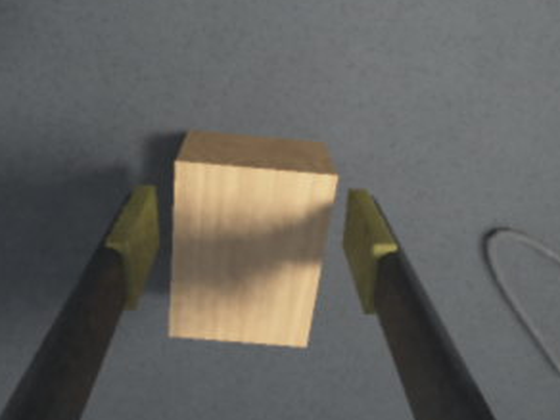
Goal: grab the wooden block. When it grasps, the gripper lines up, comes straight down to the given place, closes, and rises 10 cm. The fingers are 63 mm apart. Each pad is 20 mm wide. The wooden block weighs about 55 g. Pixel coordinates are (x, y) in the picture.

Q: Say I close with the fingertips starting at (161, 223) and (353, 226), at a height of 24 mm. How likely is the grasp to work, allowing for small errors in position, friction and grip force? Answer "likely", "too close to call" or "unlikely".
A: too close to call
